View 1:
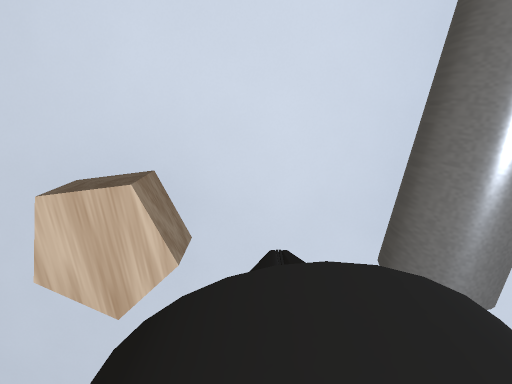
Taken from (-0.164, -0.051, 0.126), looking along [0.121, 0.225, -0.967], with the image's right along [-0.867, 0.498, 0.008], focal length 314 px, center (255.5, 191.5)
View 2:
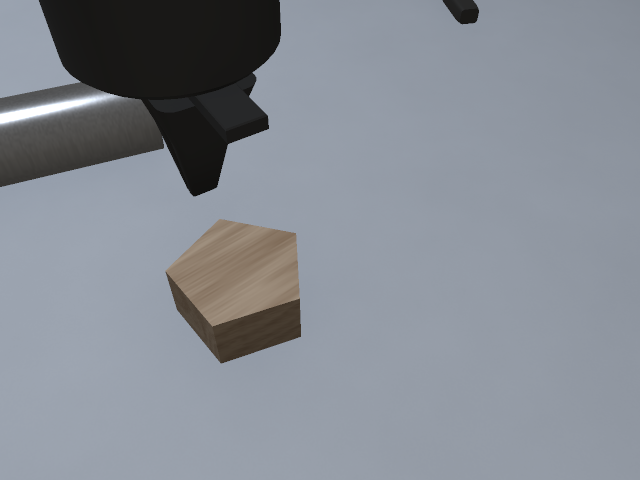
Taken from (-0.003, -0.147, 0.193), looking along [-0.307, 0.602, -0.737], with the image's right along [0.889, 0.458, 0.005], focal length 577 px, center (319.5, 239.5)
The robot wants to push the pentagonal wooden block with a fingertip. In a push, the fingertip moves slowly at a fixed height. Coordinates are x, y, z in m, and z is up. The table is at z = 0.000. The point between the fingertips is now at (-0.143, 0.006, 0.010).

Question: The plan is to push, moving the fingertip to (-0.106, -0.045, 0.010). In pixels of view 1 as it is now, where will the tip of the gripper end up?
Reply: (129, 202)

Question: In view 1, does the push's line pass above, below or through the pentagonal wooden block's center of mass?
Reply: Above it

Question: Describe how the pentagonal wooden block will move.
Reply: It slides, and turns counterclockwise by about 20° (seen from above).

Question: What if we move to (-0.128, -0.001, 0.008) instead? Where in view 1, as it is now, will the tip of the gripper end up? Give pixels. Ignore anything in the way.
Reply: (238, 264)

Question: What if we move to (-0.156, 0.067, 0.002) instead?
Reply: (365, 345)

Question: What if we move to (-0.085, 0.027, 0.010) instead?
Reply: (188, 360)

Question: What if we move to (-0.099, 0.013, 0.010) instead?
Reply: (195, 322)
